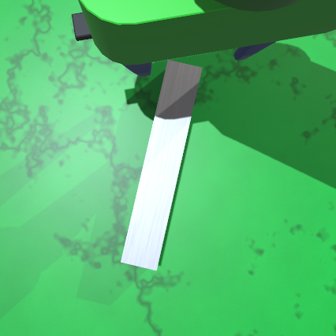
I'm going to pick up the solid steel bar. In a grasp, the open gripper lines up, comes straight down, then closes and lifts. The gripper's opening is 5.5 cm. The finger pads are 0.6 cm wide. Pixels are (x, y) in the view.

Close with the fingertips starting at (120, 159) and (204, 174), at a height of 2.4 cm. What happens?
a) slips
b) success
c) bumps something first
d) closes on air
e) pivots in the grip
b
